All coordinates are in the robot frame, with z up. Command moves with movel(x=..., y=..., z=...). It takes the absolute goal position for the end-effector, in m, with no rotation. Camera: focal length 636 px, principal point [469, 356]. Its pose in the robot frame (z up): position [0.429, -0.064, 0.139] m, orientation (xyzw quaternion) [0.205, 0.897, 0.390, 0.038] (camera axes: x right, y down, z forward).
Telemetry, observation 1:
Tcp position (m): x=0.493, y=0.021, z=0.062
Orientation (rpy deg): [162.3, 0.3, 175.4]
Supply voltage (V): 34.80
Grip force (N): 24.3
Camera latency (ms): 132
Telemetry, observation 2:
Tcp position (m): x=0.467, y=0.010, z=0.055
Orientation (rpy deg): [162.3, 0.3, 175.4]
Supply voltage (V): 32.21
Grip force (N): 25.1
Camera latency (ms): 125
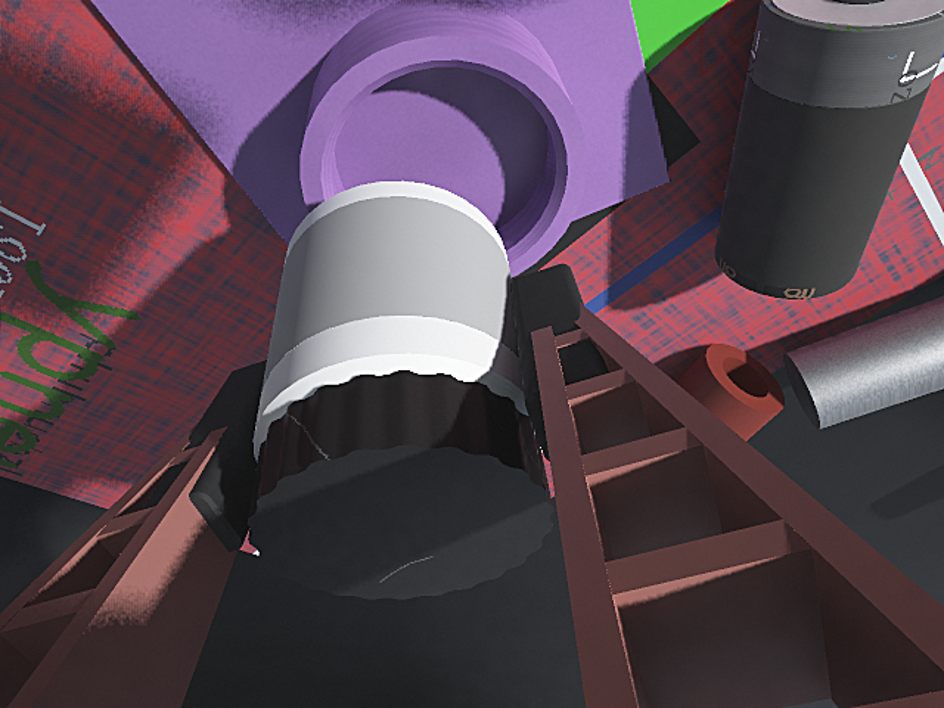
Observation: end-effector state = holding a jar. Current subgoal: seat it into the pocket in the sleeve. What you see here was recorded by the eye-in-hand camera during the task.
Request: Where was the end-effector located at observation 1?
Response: x=0.493, y=0.021, z=0.062
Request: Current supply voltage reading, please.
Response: 32.21 V
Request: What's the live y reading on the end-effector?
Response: 0.010
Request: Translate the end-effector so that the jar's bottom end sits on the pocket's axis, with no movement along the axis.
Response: movel(x=0.452, y=0.002, z=0.055)
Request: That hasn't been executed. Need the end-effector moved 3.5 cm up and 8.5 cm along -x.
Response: movel(x=0.382, y=0.010, z=0.090)
